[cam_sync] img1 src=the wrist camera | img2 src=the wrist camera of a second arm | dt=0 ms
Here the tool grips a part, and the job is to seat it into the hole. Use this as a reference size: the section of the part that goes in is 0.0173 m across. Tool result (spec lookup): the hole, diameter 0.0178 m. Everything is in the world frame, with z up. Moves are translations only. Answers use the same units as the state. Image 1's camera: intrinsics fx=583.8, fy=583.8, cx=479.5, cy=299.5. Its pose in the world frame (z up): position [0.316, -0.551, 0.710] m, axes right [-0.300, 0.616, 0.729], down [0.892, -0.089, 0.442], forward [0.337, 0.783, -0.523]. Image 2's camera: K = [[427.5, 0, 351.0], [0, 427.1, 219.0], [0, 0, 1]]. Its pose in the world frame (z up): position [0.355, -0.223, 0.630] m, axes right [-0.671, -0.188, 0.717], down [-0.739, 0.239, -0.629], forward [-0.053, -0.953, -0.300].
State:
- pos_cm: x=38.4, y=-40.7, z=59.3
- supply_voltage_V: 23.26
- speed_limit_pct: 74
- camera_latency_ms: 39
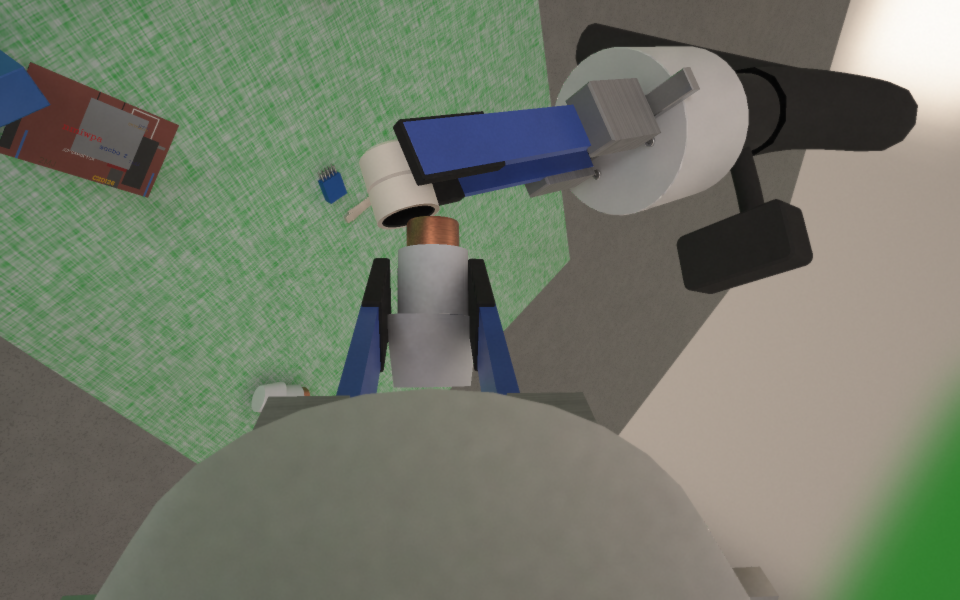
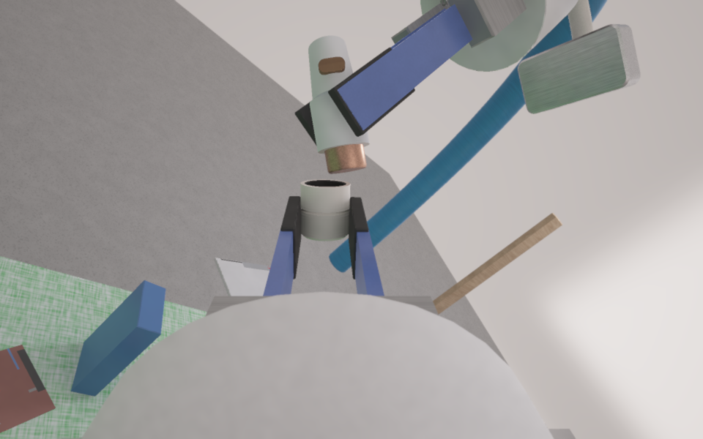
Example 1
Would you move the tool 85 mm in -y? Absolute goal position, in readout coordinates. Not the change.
x=38.4, y=-49.2, z=59.3
